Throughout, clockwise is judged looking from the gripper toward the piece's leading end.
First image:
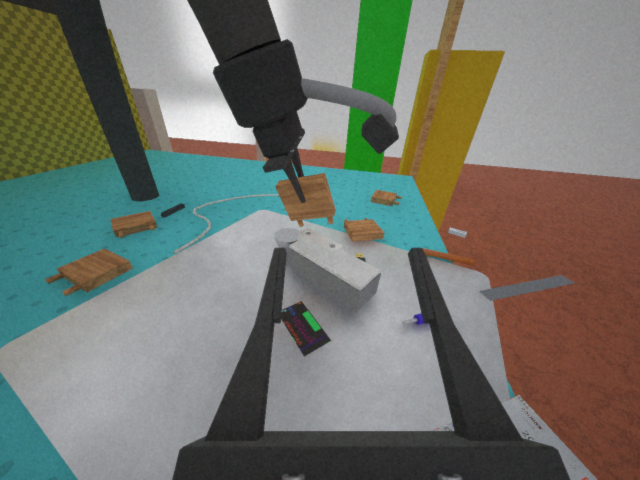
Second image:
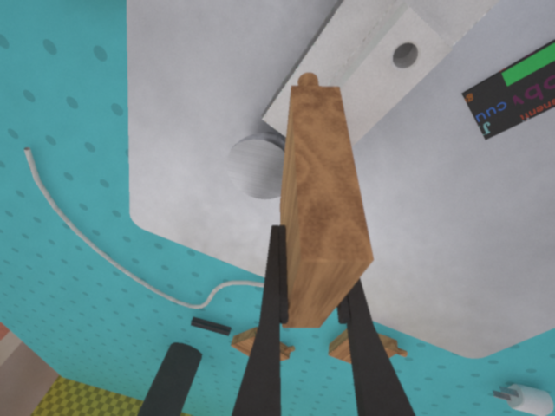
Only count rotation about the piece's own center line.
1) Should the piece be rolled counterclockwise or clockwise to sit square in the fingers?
Counterclockwise
